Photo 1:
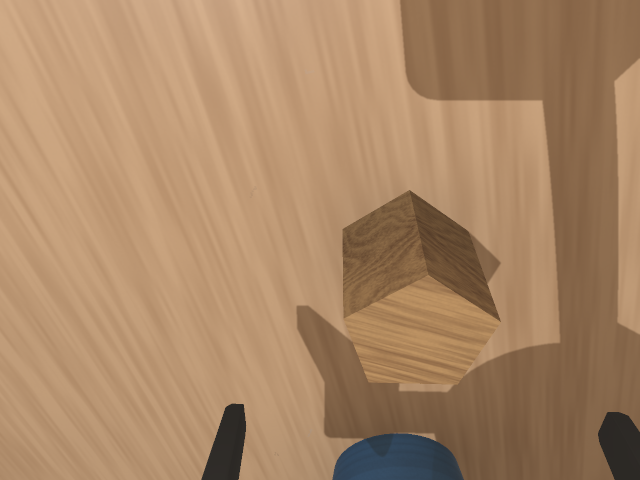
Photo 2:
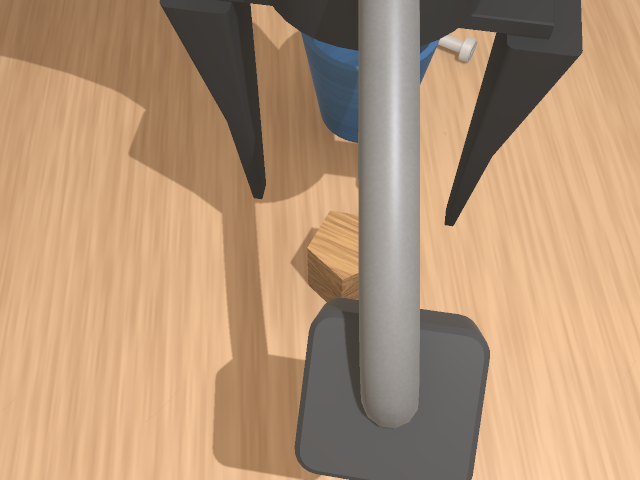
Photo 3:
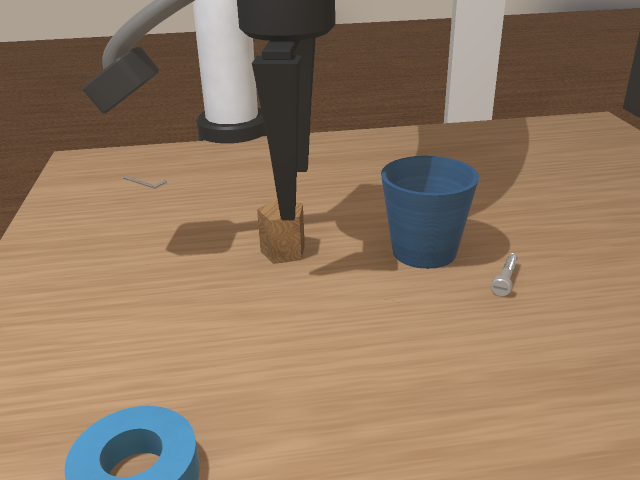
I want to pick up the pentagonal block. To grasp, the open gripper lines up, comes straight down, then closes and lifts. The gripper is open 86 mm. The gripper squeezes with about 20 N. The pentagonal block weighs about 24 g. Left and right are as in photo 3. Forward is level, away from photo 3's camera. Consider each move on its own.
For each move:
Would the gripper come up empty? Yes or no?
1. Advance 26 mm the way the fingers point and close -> No
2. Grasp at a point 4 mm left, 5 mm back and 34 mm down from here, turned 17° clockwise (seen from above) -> No
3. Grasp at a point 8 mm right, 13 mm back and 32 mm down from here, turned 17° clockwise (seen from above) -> Yes
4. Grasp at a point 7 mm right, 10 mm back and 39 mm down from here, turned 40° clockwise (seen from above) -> Yes
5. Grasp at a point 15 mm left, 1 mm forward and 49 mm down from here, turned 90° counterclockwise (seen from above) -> No
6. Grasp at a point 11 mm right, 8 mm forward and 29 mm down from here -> Yes
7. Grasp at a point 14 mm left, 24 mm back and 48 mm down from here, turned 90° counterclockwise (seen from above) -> Yes
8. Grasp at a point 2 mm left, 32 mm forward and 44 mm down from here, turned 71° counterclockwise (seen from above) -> Yes
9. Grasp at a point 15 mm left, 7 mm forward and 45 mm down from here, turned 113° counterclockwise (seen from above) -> No
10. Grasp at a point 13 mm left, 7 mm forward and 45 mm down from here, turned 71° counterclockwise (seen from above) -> No
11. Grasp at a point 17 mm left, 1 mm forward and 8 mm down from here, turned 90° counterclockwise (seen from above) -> Yes
